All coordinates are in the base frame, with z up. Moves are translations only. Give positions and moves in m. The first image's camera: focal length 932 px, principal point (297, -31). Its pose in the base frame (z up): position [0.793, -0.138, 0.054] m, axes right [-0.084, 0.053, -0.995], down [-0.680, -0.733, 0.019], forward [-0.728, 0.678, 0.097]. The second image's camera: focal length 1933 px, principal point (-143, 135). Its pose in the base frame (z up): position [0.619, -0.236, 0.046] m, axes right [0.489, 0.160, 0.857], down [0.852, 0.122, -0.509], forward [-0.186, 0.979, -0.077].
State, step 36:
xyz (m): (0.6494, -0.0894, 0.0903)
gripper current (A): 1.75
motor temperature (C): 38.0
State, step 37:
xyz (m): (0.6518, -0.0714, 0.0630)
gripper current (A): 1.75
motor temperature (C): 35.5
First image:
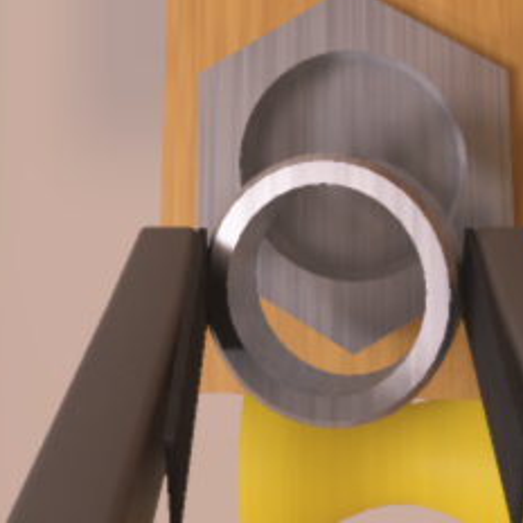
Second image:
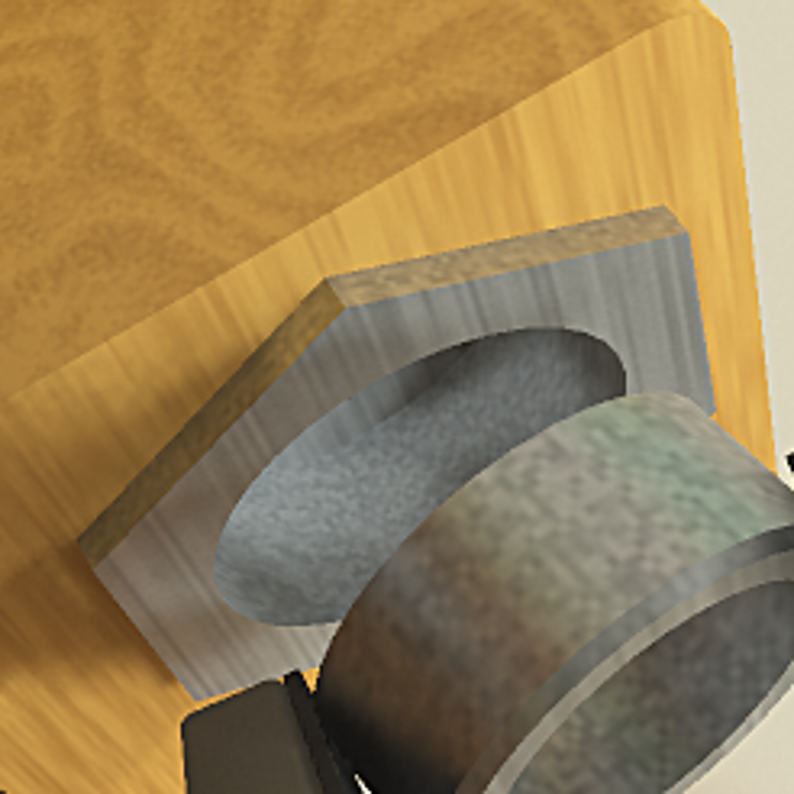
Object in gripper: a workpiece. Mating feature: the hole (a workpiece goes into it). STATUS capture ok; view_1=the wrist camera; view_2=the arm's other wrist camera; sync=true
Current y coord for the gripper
-0.0714

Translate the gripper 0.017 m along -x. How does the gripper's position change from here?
(-0.0170, 0.0000, 0.0000)

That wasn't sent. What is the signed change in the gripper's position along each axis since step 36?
(0.0024, 0.0180, -0.0273)
